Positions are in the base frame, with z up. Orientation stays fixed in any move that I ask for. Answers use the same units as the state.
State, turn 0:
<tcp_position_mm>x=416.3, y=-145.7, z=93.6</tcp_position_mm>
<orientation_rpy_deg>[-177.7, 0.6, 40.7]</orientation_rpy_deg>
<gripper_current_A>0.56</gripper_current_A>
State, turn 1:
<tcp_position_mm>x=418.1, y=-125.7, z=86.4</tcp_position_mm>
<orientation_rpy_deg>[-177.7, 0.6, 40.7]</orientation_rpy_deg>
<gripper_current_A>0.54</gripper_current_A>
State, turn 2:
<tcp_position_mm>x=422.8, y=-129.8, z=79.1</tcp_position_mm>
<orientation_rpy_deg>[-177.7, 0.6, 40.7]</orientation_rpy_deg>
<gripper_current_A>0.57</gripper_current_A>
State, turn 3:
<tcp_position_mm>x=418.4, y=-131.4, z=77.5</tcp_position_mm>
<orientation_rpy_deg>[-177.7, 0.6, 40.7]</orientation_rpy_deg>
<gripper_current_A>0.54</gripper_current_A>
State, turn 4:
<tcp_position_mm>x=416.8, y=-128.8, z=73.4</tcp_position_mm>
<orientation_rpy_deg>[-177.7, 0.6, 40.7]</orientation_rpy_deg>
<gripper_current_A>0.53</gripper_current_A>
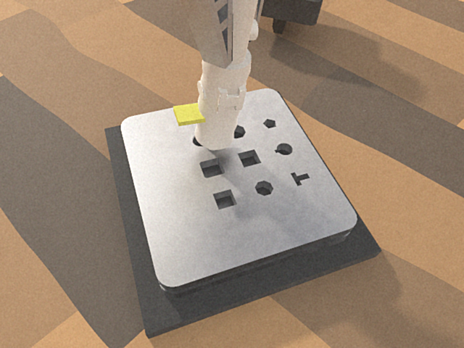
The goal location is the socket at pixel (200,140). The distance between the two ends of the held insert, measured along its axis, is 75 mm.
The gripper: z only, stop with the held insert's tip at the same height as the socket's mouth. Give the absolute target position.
x=416.8, y=-128.8, z=72.9
